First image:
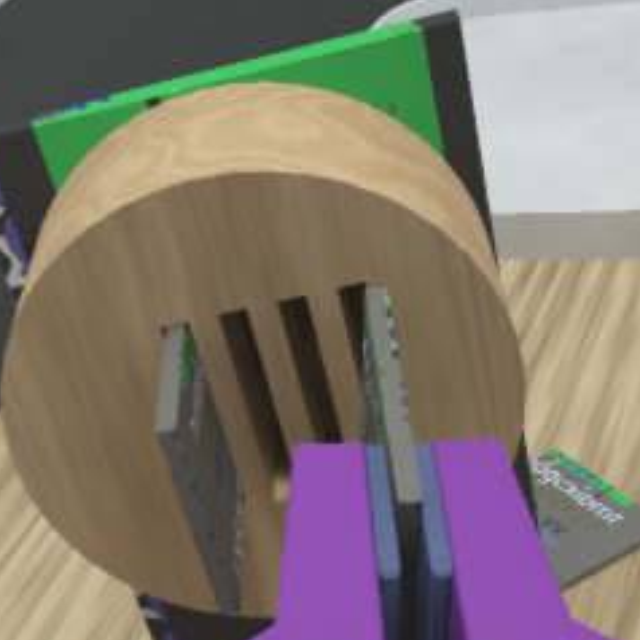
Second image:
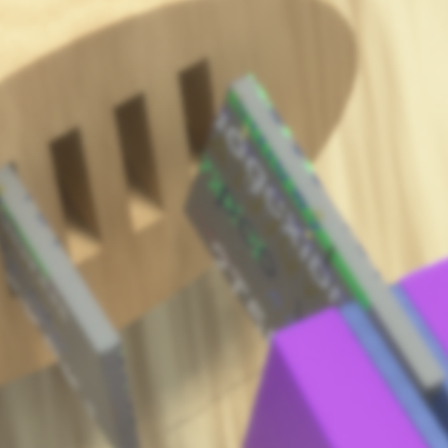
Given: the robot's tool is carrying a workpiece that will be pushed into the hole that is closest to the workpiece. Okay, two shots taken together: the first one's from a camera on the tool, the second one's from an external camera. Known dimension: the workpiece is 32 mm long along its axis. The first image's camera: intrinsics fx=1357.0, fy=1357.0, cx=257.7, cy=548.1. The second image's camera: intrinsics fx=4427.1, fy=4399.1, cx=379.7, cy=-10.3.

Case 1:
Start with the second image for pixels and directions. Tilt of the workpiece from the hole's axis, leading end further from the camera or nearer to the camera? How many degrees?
Nearer, 5.9 degrees

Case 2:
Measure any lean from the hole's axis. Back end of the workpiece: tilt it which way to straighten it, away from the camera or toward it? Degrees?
Toward the camera, 5.9°

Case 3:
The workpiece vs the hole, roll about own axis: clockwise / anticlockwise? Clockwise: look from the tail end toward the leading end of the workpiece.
Clockwise

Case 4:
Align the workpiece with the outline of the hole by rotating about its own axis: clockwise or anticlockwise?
Anticlockwise

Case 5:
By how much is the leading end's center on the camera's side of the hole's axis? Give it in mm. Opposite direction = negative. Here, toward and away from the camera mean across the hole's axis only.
2

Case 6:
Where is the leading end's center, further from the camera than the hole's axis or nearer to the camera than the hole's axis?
Nearer
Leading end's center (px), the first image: (371, 382)
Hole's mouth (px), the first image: (374, 385)
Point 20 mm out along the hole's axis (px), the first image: (388, 494)
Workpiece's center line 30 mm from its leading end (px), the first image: (401, 584)
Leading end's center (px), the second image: (214, 142)
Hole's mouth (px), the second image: (201, 129)
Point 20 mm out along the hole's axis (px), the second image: (317, 304)
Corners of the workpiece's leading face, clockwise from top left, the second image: (229, 82), (249, 73), (200, 198), (181, 207)
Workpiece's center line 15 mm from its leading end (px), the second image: (303, 280)
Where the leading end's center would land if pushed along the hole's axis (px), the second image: (199, 119)
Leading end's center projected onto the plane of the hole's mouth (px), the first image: (370, 369)

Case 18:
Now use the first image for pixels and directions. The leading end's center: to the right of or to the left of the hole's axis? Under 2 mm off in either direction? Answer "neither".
neither

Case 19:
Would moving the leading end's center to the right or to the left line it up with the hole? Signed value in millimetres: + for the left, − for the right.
0
